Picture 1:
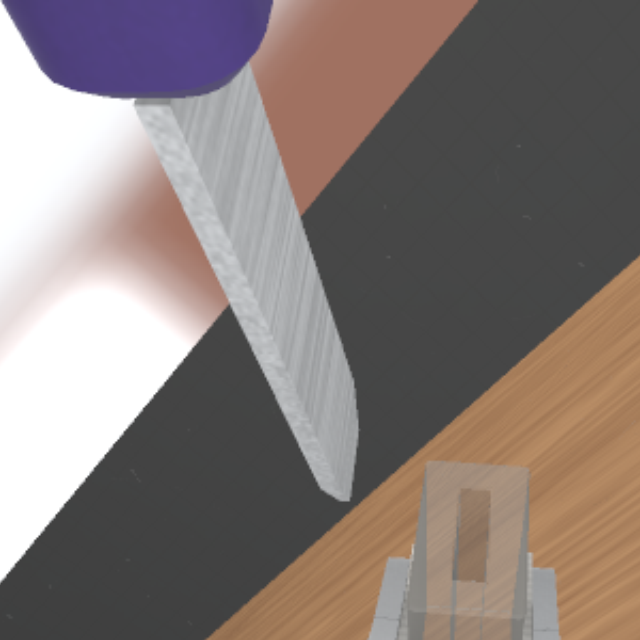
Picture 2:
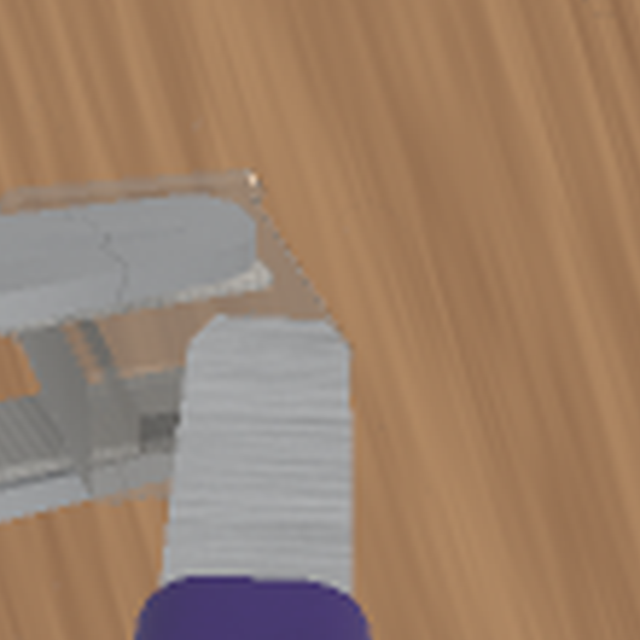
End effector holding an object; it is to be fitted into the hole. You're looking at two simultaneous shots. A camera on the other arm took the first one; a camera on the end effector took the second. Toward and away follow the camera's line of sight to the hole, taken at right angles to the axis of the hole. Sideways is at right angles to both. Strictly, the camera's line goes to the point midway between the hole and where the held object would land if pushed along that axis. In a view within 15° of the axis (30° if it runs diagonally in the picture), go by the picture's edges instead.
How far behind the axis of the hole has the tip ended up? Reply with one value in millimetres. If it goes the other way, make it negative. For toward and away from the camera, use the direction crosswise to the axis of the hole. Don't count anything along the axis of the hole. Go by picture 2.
-14
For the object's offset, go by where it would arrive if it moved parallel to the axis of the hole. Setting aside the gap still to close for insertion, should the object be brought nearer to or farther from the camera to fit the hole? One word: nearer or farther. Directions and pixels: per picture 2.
farther
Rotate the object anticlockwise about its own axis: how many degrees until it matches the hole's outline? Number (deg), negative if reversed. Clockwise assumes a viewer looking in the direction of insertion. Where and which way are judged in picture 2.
0.0
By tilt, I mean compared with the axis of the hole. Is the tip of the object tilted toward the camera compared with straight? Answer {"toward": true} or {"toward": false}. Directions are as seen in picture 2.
{"toward": false}
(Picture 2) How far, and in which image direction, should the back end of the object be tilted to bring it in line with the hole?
13.7° to the right
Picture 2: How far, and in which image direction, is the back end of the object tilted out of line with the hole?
13.7° to the left
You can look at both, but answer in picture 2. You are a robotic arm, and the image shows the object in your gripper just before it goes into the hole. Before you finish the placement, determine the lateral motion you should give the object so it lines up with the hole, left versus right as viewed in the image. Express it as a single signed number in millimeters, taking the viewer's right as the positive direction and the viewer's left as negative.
-9 mm
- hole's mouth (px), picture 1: (472, 531)
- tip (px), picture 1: (350, 465)
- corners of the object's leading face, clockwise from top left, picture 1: (350, 430), (358, 430), (349, 501), (340, 501)
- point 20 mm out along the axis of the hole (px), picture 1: (479, 420)
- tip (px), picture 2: (270, 323)
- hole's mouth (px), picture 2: (222, 427)
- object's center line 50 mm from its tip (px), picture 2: (256, 580)
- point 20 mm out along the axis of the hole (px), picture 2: (277, 531)
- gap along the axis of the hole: 10 mm
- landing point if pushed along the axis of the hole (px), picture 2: (243, 277)
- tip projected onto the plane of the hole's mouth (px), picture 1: (354, 514)
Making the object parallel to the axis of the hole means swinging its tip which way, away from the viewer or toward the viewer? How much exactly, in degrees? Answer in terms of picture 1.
toward, 17.7°
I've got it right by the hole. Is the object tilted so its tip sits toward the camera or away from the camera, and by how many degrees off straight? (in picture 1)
Tip away from the camera, 17.7°
